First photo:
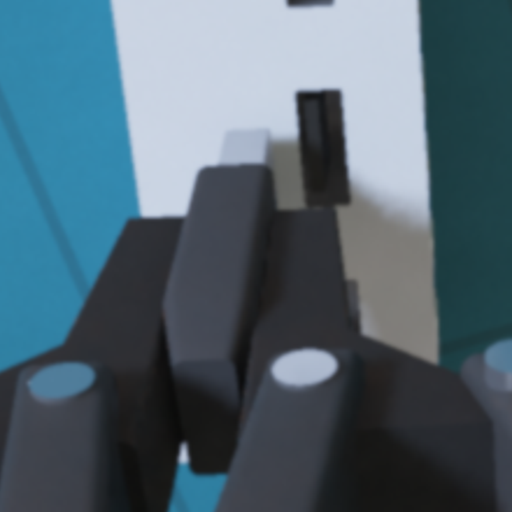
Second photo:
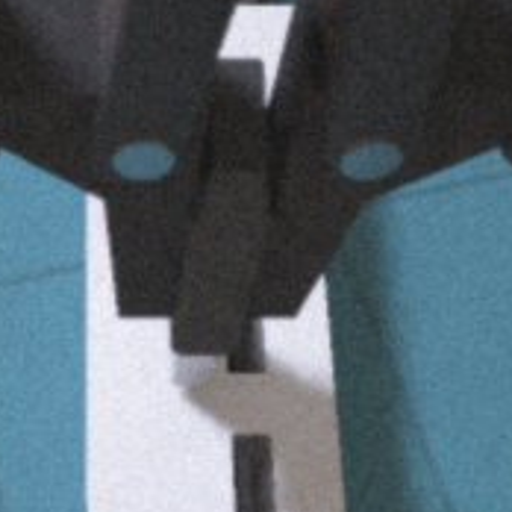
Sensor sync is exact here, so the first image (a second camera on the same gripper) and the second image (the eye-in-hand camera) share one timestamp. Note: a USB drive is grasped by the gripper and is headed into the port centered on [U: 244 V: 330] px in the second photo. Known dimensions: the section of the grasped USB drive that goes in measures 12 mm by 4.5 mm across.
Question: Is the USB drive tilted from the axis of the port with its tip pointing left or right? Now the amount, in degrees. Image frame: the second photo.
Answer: left, 2 degrees
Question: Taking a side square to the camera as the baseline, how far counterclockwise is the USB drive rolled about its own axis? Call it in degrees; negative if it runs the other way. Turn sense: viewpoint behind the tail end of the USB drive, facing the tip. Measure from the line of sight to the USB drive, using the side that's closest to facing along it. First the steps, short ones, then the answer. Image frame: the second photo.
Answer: Across its tip, its midline runs from (170, 339) to (208, 339)
Square to the camera, that would run from (170, 335) to (207, 343)
So it's rolled about 13° counterclockwise
So: 13
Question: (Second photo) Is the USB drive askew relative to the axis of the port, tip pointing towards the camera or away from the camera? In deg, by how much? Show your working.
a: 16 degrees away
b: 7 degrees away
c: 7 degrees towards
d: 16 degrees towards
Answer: If it were straight, the USB drive would be seen about 34° from end-on
It's seen about 27° from end-on
Its tail end leans 34 - 27 = 7° towards the camera, so its tip points away from the camera
So: b
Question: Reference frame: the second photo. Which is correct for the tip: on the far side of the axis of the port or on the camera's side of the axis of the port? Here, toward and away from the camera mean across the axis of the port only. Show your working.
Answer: The second photo: tip at (189, 339), port at (244, 330)
The first photo: tip at (254, 183), port at (323, 148)
Let g be the gap along the axis, d the offset away from the second photo's camera, and s the offset to the right in the second photo
s ≈ -6.3 mm
In the second photo it looks -2.4 mm out along the axis: 0.57 g + 0.82 d + 0.03 s = -2.4
In the first photo it looks 4.7 mm out along the axis: 0.3 g - 0.95 d - 0.04 s = 4.7
Solving: g = 2.0 mm, d = -4.1 mm
So: camera's side
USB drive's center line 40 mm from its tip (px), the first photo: (213, 407)
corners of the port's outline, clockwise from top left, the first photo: (293, 90), (342, 87), (351, 205), (304, 208)
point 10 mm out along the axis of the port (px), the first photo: (317, 180)
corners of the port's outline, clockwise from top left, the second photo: (222, 287), (261, 287), (267, 374), (227, 374)
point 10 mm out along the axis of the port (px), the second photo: (257, 279)
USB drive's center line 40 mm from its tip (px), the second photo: (236, 125)
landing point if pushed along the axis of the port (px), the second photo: (187, 348)
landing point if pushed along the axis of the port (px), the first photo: (256, 177)
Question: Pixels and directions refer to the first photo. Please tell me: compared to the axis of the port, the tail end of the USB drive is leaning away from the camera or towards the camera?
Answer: away
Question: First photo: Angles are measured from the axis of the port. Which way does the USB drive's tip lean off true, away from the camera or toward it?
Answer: Toward
